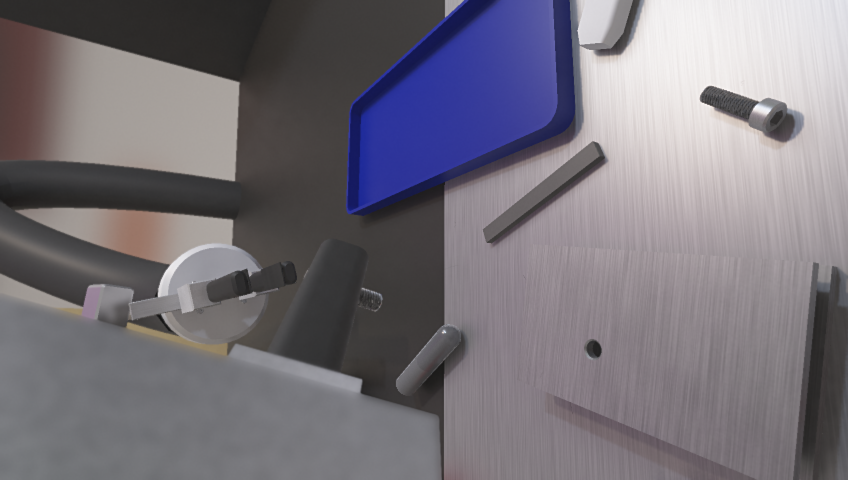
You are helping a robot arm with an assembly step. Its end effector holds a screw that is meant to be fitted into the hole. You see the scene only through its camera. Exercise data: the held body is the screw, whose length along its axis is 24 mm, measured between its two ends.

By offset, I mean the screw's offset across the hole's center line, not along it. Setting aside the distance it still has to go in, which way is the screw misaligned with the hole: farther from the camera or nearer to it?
Farther
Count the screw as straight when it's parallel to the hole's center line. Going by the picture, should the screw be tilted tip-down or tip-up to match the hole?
tip-up
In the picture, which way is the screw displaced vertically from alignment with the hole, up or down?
Up
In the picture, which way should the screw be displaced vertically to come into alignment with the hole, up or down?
Down
